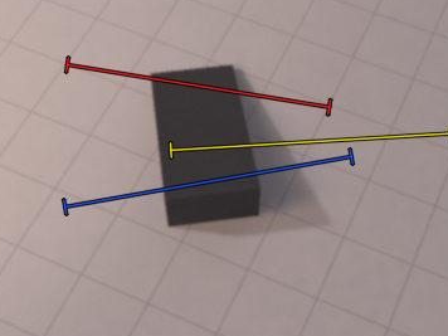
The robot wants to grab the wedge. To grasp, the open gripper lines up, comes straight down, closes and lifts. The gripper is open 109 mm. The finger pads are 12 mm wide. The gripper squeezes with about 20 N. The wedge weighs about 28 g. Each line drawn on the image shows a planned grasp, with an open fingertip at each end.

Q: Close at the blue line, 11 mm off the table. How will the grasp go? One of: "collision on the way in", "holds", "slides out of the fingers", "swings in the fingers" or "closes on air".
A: holds
